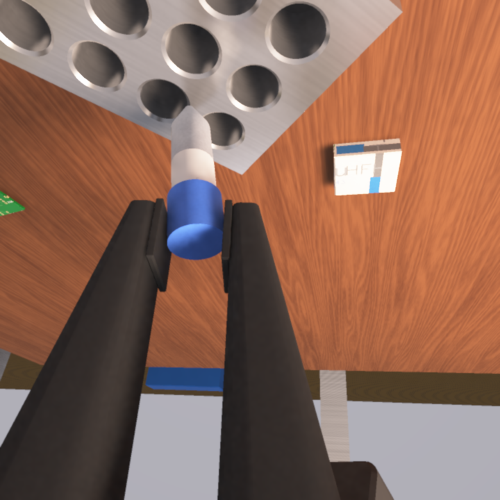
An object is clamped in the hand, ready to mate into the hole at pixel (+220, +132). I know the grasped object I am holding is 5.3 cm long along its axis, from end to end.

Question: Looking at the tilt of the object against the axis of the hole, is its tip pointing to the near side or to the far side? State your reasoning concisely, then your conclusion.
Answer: If it were straight, the object would be seen about 42° from end-on
It's seen about 34° from end-on
Its tail end leans 42 - 34 = 8° to the near side, so its tip points to the far side
Final answer: far side
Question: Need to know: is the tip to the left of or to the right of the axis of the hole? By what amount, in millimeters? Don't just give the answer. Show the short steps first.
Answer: Tip at [189, 109], hole at [220, 132]
Gap along the axis ≈ 0.5 mm
Pushed straight in, it lands at [189, 108]
Its miss has a component of 34.6 px left
Scale that way ≈ 3.15 px/mm
Offset = 34.6 / 3.15 = 11.0 mm
Final answer: 11.0 mm left
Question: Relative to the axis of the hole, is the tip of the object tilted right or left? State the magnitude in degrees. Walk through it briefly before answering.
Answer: Tip at [189, 109]
50 mm back along its center line: [196, 234]
If it were straight, that would be at [159, 246]
The difference has a component of 34.5 px right
At about 4.18 px/mm, that's 34.5 / 4.18 = 8.3 mm
Its tail end leans asin(8.3 / 50) = 10° that way, so its tip points left
Final answer: 10° left
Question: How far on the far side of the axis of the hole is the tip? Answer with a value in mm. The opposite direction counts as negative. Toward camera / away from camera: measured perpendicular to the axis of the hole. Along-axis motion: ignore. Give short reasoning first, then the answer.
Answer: Tip at [189, 109], hole at [220, 132]
Gap along the axis ≈ 0.5 mm
Pushed straight in, it lands at [189, 108]
Its miss has a component of 15.9 px to the near side
Scale that way ≈ 2.38 px/mm
Offset = 15.9 / 2.38 = 6.7 mm
Final answer: -6.7
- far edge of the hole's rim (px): [216, 147]
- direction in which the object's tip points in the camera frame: [-0.12, -0.80, 0.58]
